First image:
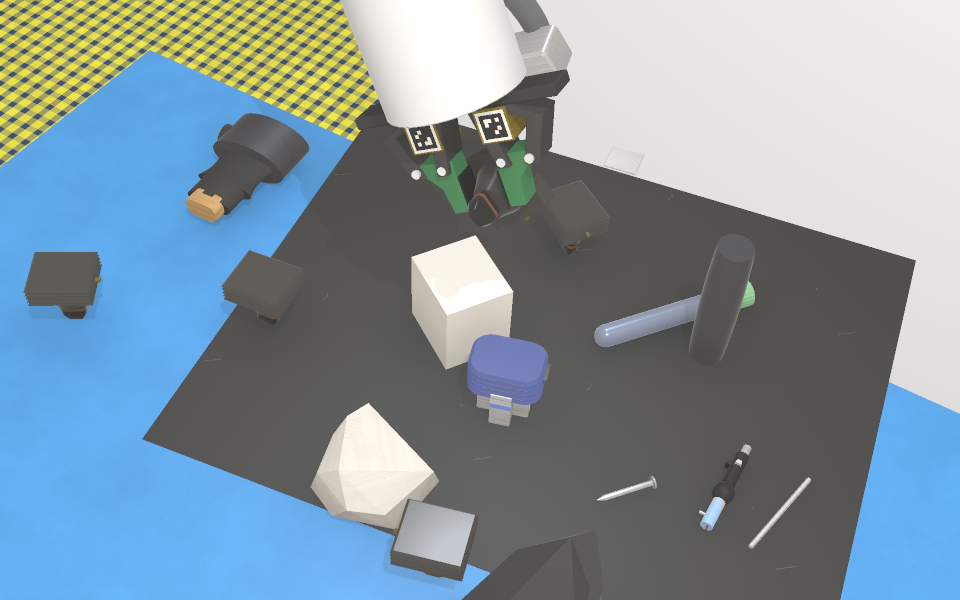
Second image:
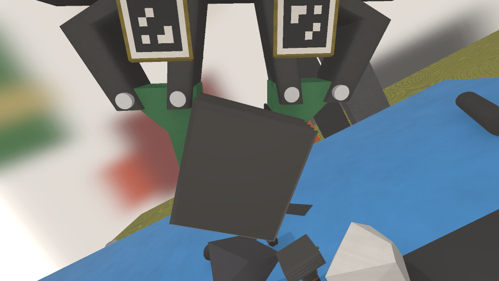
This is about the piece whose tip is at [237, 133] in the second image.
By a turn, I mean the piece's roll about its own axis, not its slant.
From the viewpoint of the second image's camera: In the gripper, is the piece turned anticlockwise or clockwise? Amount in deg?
Clockwise, 17.1°
